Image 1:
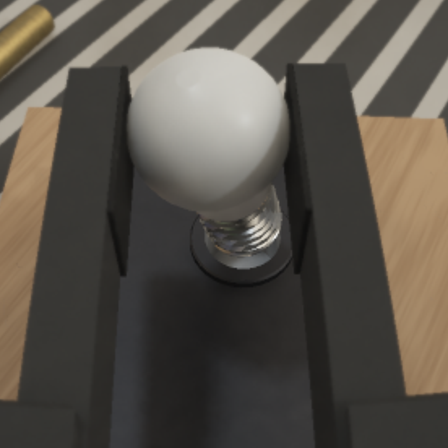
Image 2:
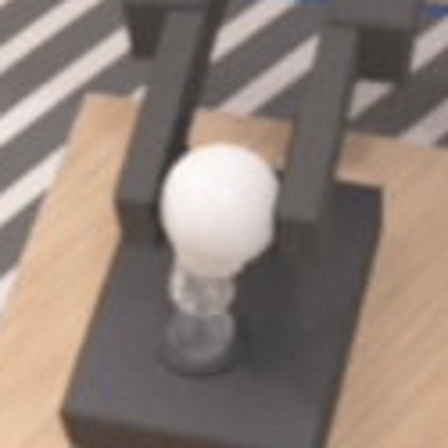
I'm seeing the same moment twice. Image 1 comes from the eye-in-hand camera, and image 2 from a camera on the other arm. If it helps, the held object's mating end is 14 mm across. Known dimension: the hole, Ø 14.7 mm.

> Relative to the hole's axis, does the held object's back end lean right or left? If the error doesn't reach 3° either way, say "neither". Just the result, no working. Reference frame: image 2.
Right
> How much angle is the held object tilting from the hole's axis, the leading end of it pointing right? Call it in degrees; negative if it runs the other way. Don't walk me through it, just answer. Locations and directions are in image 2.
-14
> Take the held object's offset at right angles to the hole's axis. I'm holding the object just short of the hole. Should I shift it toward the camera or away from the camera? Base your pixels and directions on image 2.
I should shift it toward the camera.
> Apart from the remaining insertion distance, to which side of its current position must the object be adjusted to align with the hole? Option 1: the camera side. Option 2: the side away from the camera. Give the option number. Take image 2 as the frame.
1
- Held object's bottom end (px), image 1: (244, 224)
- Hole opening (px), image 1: (242, 236)
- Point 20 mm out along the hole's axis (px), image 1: (246, 171)
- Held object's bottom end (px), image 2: (200, 292)
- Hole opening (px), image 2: (200, 331)
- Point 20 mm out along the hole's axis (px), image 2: (191, 280)
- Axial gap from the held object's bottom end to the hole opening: 9.8 mm
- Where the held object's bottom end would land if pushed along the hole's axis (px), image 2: (204, 316)
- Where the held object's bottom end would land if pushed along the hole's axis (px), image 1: (243, 253)
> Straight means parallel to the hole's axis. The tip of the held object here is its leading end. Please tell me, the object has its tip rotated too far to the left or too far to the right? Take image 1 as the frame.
Too far to the right.
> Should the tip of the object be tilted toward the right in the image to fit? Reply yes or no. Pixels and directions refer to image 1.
no
